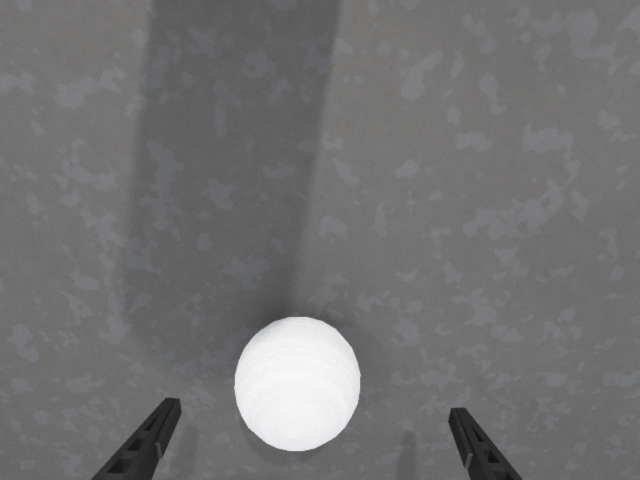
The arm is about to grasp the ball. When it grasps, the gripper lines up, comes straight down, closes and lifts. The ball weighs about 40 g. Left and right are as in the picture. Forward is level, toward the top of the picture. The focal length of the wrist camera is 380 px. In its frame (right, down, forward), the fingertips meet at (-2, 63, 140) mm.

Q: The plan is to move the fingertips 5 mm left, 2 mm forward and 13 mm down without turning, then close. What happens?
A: It's held firmly, and lifts cleanly.

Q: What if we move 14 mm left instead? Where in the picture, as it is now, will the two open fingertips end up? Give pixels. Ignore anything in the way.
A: (143, 404) and (411, 413)
